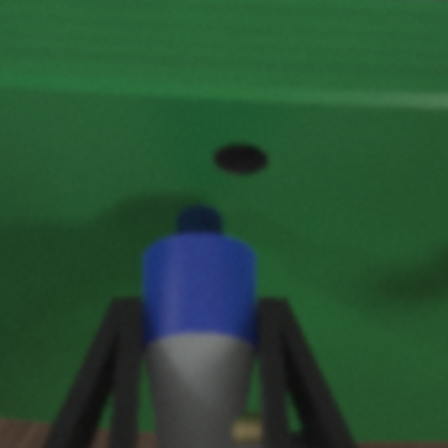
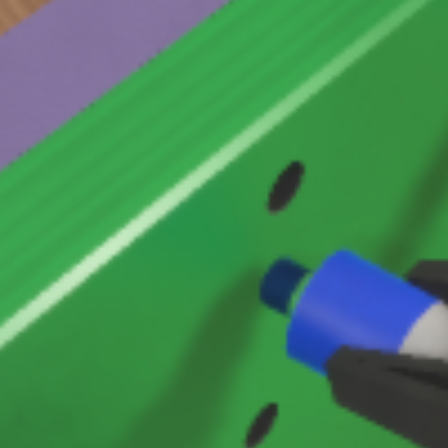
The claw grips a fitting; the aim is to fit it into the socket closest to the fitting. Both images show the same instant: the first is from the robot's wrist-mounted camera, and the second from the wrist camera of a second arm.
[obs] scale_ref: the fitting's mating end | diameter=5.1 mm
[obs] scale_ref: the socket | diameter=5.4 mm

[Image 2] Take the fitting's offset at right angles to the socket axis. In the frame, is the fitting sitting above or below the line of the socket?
Below

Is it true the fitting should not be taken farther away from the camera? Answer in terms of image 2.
Yes

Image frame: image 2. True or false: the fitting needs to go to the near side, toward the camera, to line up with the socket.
True

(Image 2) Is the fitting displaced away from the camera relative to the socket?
Yes

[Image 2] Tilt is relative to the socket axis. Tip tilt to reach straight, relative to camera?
2.6° away from the camera.

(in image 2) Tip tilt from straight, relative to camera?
2.6° toward the camera.

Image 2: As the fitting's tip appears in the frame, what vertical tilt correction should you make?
Tip tilted up

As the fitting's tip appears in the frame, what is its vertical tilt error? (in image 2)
Tip tilted down
